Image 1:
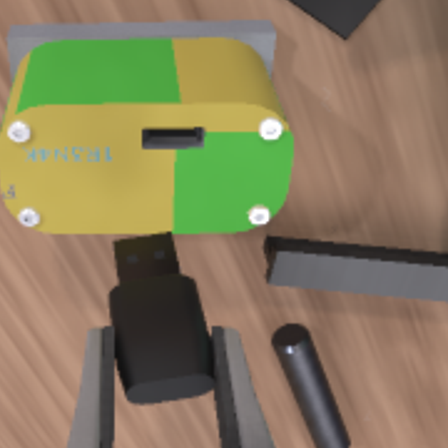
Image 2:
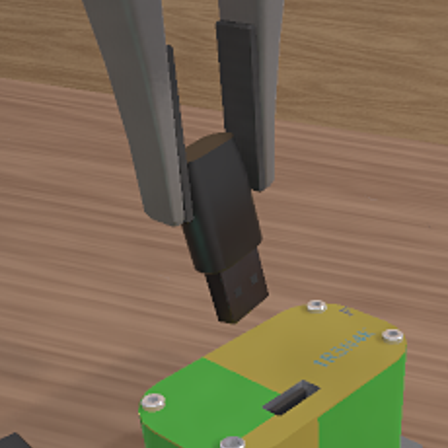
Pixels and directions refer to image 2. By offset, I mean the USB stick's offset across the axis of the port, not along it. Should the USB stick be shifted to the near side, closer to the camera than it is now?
Yes
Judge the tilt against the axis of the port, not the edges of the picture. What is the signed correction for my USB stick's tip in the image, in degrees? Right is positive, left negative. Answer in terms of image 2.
-9°
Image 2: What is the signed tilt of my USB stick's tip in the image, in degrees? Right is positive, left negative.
9°
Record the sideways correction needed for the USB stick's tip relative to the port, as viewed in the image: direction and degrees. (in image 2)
Left, 9°
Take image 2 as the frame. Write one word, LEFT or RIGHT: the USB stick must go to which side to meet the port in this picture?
RIGHT
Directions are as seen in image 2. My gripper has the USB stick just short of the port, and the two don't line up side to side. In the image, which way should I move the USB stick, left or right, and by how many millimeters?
Right, 8.3 mm
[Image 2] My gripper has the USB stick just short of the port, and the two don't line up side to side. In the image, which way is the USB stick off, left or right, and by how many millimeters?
Left, 8.3 mm
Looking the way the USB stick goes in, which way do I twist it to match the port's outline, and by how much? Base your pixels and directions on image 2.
Clockwise, 6°
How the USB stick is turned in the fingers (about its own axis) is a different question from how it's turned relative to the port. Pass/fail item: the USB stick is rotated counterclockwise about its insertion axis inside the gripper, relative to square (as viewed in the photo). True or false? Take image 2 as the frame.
True
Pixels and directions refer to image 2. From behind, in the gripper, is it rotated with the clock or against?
against
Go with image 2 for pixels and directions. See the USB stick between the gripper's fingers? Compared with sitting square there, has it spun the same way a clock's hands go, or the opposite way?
It has spun the opposite way to a clock's hands, by 6°.
